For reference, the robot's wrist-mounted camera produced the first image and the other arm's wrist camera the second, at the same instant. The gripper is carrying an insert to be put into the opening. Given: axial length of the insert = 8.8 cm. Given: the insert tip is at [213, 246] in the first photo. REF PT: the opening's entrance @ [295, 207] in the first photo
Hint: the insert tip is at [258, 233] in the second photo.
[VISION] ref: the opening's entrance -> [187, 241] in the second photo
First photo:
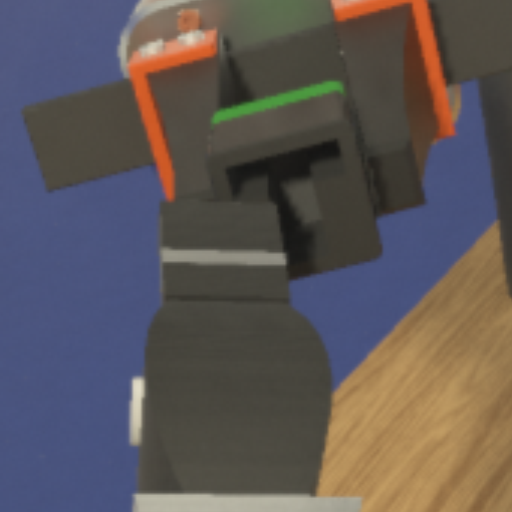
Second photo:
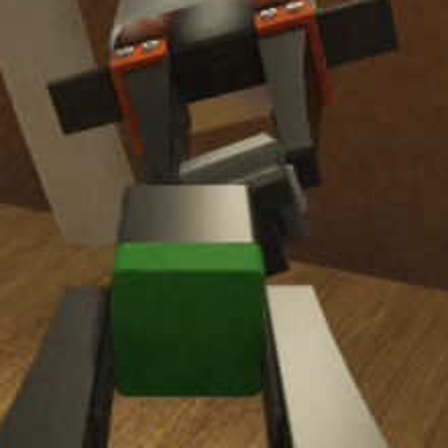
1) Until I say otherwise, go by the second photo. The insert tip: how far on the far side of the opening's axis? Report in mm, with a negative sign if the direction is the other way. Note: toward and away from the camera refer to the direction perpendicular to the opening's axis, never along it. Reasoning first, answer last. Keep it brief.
The second photo: tip at [258, 233], opening at [187, 241]
The first photo: tip at [213, 246], opening at [295, 207]
Let g be the gap along the axis, d the offset away from the second photo's camera, and s the offset to the right in the second photo
s ≈ 11.5 mm
In the second photo it looks 1.3 mm out along the axis: 0.48 g - 0.88 d + 0.07 s = 1.3
In the first photo it looks 4.5 mm out along the axis: 0.28 g + 0.95 d + 0.11 s = 4.5
Solving: g = 4.7 mm, d = 2.0 mm
Final answer: 2.0
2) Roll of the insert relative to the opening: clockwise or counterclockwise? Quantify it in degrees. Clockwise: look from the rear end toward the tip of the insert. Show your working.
Across its tip, its midline runs from [217, 248] to [300, 219]
Matched to the opening, that would run from [214, 233] to [302, 233]
So it's rolled about 20° clockwise
Final answer: clockwise, 20°
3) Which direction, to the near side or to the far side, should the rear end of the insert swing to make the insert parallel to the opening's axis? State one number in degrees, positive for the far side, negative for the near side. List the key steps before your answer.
Tip at [258, 233]
50 mm back along its center line: [240, 195]
If it were straight, that would be at [242, 121]
The difference has a component of 68.3 px to the far side
At about 4.28 px/mm, that's 68.3 / 4.28 = 16.0 mm
Its rear end leans asin(16.0 / 50) = 19° that way, so its tip points to the near side
Final answer: -19
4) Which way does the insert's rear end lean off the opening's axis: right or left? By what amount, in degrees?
left, 2°
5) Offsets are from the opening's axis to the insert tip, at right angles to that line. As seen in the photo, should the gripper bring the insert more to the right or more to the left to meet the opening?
It should bring it more to the left.
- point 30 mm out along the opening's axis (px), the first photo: [299, 279]
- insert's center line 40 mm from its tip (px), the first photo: [232, 455]
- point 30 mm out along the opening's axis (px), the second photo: [187, 164]
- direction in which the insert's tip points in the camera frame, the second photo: [-0.02, 0.07, -1.00]
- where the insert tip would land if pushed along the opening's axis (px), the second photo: [260, 247]
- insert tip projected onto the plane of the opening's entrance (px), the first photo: [214, 236]
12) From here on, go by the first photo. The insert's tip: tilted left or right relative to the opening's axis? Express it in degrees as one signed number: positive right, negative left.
-5
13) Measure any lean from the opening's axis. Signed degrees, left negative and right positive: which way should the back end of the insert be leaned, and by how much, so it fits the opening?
-5°
